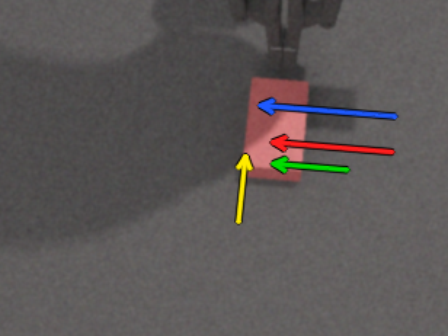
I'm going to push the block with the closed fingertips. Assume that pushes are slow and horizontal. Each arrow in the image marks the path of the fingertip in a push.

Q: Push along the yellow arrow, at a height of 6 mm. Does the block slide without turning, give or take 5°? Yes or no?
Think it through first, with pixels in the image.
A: The push goes from (238, 221) to (245, 156).
In the image, it goes mostly up.
The center of mass is at (276, 129).
The push's line passes left of the center of mass.
Pushing up, left of the center of mass, turns it clockwise.
Answer: No
